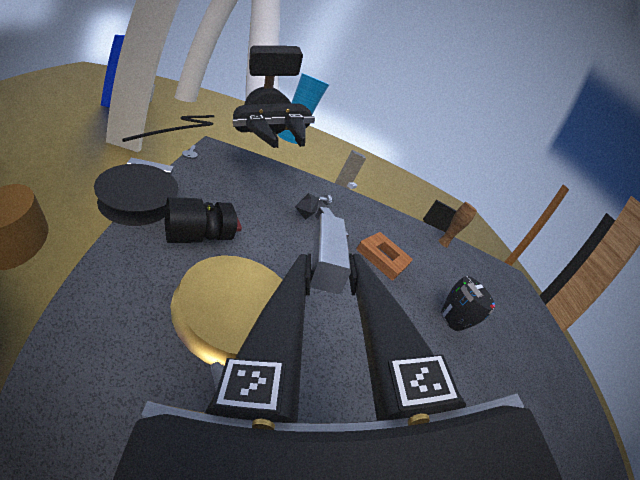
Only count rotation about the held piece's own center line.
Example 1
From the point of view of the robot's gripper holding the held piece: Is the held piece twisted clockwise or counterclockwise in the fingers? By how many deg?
17° clockwise
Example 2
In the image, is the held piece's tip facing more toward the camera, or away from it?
Away
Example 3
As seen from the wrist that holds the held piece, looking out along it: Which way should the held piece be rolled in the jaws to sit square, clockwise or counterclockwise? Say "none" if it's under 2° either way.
Counterclockwise
